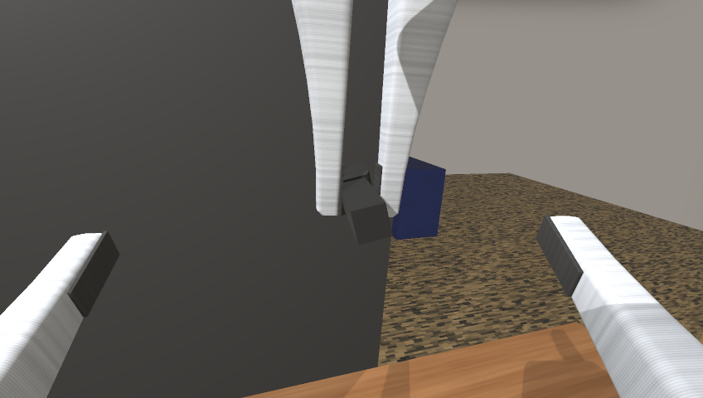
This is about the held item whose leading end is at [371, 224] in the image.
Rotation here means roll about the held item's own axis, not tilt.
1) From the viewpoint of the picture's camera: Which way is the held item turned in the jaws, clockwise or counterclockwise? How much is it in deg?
Counterclockwise, 17 deg

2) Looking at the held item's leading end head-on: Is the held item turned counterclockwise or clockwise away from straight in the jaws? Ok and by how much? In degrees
Counterclockwise, 17 deg

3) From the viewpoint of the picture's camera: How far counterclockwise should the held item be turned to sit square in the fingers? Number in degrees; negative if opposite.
-17

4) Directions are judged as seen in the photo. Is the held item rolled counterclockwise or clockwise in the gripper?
Counterclockwise
